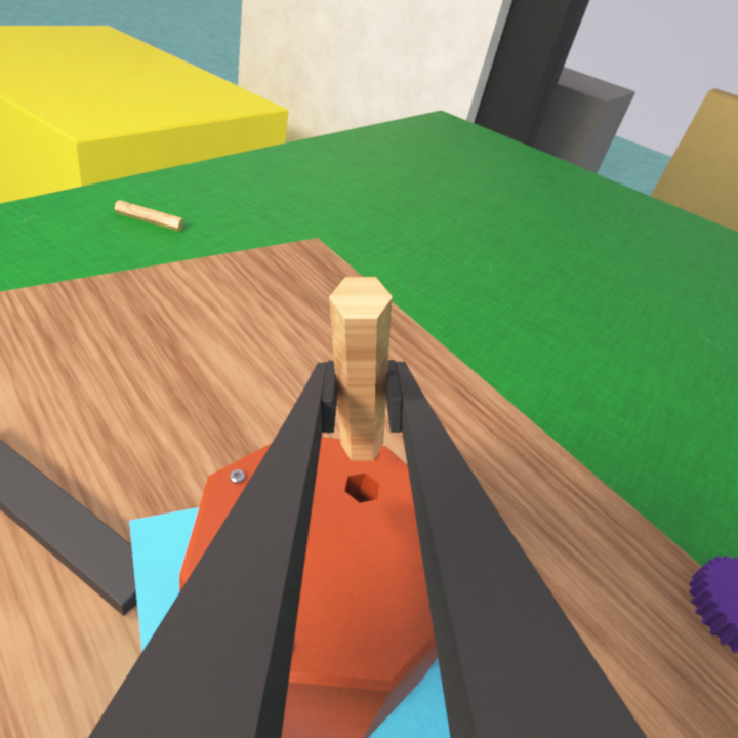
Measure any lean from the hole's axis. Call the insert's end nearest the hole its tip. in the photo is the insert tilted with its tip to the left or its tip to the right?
right
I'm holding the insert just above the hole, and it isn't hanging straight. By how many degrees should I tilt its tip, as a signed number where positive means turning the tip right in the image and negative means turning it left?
-7°
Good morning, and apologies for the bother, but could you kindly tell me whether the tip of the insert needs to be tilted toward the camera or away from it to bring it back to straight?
Toward
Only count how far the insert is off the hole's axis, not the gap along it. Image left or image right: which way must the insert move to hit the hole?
Image right
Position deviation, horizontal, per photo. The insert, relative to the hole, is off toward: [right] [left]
Left
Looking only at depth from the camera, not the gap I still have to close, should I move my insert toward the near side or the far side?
Toward the far side.
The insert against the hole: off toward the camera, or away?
toward the camera
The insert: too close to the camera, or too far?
Too close
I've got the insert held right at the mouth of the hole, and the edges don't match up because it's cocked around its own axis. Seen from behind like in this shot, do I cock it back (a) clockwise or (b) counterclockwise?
b
